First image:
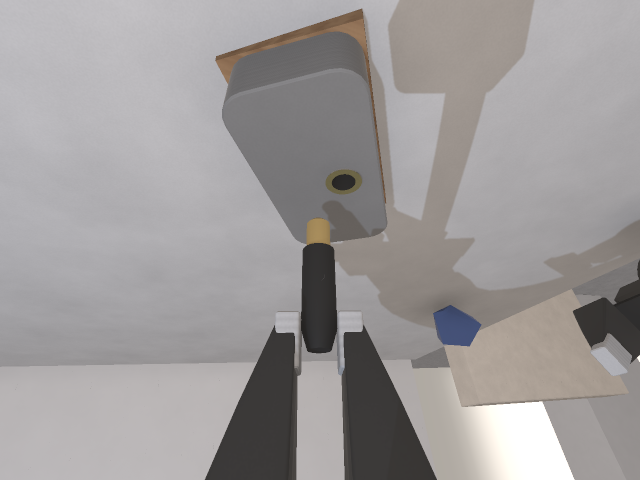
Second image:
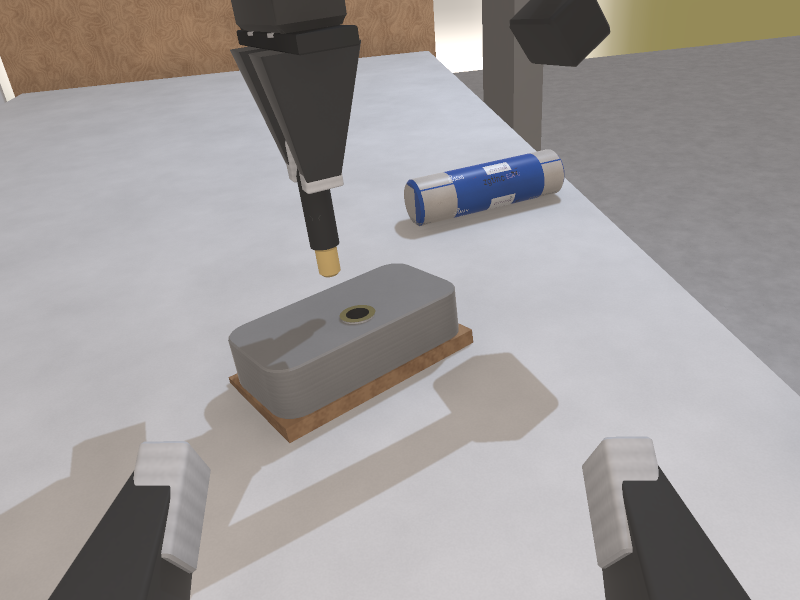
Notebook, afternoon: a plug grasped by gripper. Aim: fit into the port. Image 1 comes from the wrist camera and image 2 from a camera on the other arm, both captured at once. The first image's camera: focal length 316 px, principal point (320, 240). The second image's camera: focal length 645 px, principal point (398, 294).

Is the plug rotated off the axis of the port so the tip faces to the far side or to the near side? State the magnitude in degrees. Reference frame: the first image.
0.0°
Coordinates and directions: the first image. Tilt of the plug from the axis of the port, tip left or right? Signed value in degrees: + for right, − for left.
0.0
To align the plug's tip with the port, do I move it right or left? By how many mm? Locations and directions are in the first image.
Right, 11.5 mm
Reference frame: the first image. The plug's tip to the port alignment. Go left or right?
Right
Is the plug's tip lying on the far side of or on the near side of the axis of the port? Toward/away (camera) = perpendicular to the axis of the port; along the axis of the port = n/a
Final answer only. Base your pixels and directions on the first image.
Far side
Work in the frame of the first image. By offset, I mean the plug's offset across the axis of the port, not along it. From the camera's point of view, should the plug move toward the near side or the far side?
Toward the near side.
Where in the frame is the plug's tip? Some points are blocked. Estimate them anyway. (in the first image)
(318, 222)
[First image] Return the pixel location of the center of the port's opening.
(343, 182)
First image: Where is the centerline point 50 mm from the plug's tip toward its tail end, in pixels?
(319, 343)
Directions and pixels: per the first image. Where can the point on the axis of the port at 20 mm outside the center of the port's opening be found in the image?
(346, 220)
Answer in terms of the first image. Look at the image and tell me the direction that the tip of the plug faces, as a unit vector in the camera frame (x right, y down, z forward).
[-0.01, -0.85, 0.53]
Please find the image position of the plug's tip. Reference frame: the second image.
(330, 274)
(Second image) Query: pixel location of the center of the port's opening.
(357, 313)
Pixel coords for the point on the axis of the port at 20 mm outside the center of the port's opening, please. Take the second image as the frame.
(350, 272)
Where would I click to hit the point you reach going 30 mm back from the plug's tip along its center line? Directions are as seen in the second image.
(318, 209)
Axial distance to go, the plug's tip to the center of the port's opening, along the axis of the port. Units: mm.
16.7 mm
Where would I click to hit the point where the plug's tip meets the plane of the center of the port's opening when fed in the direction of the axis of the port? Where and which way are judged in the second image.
(336, 307)
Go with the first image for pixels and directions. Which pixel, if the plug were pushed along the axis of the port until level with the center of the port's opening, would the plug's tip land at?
(317, 191)
